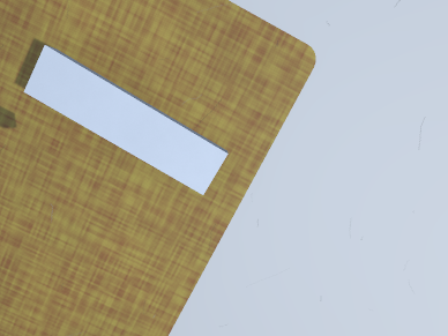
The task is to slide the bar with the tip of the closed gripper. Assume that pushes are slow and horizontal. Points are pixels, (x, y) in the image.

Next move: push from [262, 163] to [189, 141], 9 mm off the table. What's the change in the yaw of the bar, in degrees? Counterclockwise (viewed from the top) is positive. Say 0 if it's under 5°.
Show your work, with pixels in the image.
In the image, it goes mostly left.
The center of mass is at [130, 122].
The push's line passes through the center of mass.
Pushing left, through the center of mass, slides it with almost no turn.
Answer: 0
